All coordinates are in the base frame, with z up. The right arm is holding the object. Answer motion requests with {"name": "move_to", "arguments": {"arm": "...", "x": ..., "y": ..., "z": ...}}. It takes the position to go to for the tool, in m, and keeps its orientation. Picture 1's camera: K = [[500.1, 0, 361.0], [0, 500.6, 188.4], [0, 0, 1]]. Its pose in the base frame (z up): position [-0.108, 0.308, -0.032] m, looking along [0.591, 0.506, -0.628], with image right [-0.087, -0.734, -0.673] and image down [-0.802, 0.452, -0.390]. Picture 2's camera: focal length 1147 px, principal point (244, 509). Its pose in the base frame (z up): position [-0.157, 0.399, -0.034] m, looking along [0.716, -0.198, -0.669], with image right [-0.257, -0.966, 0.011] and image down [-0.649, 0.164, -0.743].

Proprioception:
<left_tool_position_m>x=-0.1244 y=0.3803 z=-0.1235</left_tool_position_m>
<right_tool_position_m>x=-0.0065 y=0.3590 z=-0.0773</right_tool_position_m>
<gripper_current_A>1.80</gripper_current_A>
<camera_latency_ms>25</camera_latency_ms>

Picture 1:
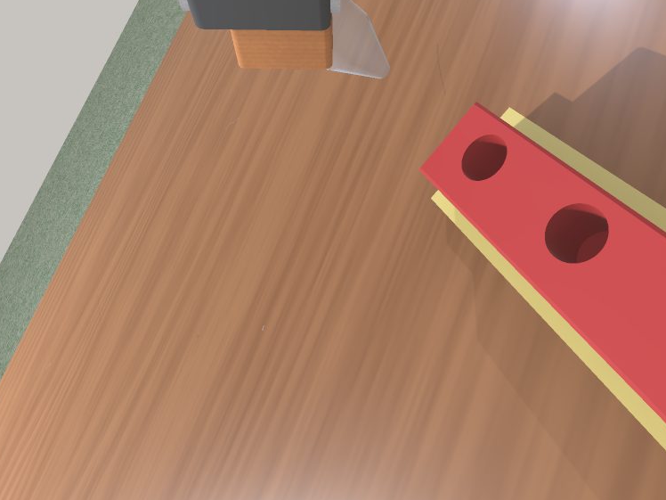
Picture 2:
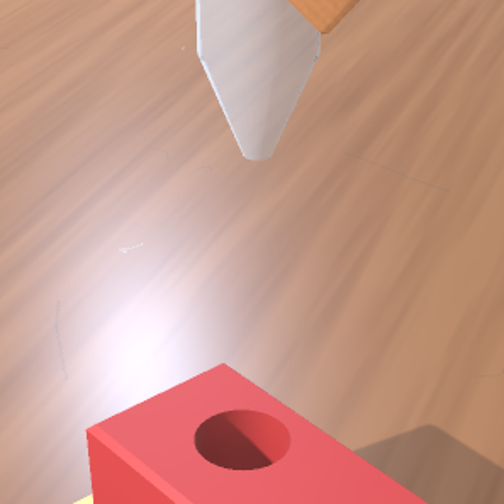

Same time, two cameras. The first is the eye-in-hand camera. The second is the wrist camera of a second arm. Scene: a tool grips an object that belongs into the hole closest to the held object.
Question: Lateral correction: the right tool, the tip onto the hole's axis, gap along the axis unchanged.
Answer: {"name": "move_to", "arguments": {"arm": "right", "x": -0.0053, "y": 0.3603, "z": -0.0773}}
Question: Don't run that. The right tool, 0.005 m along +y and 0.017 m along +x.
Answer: {"name": "move_to", "arguments": {"arm": "right", "x": 0.0105, "y": 0.3640, "z": -0.0773}}
